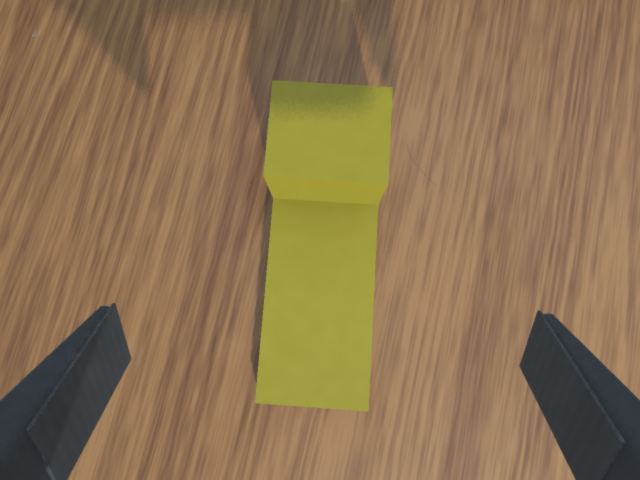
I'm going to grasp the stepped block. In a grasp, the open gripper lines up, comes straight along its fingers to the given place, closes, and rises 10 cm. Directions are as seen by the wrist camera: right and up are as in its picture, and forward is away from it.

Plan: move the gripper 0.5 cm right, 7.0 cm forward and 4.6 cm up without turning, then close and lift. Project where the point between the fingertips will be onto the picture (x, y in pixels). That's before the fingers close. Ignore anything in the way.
[336, 180]

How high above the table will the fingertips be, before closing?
1.2 cm

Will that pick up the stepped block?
Yes

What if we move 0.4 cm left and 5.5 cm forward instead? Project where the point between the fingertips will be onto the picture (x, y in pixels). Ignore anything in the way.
[312, 302]

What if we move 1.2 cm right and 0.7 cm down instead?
[373, 363]

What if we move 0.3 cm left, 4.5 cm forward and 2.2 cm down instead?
[313, 372]

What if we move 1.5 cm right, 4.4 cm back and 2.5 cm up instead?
[433, 224]
